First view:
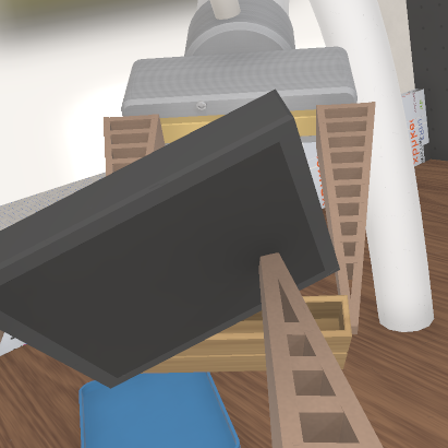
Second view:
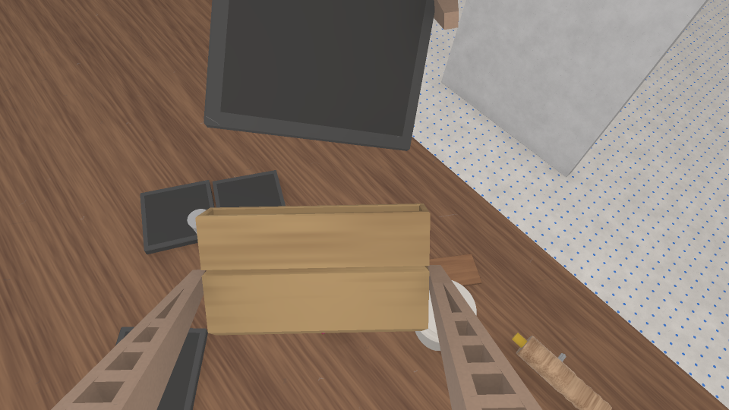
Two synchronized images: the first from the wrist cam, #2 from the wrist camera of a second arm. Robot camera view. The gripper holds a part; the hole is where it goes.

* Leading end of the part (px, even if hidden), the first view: [221, 317]
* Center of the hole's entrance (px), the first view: [228, 318]
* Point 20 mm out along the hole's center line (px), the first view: [222, 295]
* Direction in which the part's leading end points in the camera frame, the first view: [0.27, 0.53, 0.80]
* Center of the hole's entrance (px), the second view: [315, 209]
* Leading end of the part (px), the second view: [314, 139]
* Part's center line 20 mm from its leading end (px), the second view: [322, 77]
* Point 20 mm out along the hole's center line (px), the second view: [312, 148]
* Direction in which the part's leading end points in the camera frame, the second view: [-0.16, 0.96, 0.23]
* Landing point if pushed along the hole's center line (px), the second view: [317, 204]
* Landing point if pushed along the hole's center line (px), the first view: [228, 340]
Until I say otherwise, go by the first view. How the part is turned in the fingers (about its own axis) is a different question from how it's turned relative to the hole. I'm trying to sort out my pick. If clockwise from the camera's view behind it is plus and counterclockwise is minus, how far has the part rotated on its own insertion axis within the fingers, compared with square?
-23°
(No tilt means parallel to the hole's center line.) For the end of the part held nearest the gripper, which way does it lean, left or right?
left
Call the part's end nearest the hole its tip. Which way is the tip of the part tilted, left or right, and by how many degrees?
Right, 9 degrees
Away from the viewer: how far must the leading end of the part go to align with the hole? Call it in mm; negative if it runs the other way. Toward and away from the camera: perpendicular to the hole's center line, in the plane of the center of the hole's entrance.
6.6
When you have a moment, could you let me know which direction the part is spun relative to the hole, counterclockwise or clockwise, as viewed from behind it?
Counterclockwise
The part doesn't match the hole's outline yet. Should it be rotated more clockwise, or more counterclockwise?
It should be rotated more clockwise.
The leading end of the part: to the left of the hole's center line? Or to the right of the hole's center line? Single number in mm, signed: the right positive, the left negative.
-2.1
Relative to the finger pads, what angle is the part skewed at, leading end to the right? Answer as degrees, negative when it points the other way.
17
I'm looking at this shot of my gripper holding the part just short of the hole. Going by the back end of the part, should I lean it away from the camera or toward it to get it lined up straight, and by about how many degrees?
Toward the camera, 3°
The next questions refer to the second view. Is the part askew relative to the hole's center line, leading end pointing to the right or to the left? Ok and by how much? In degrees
10° left
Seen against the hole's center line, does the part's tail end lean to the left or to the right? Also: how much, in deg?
10° right
